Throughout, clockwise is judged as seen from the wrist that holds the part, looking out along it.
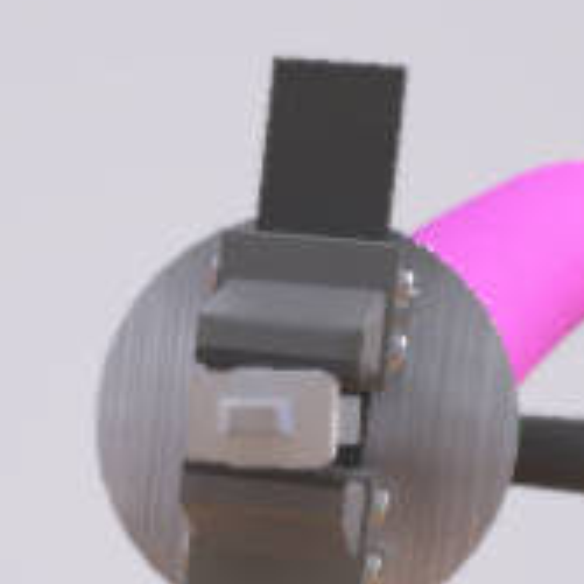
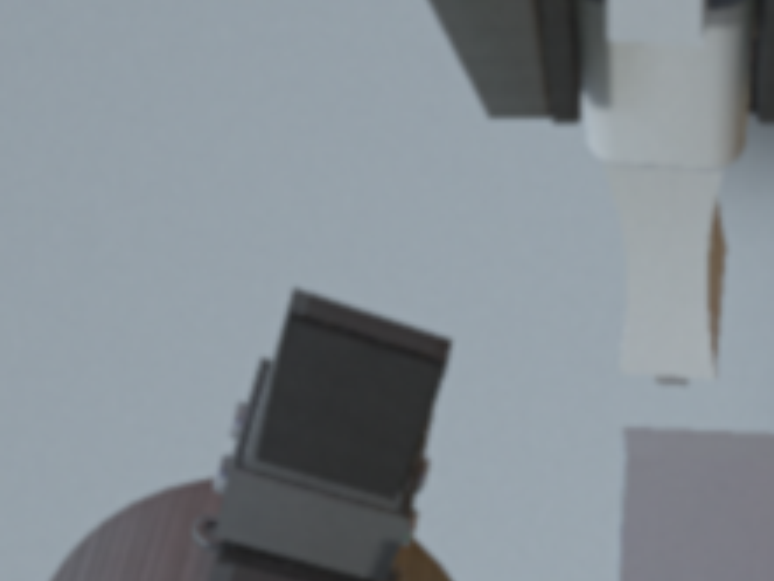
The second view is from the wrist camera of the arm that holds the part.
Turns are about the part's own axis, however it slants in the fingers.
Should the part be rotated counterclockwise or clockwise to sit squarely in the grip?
Counterclockwise
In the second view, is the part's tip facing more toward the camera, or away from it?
Away
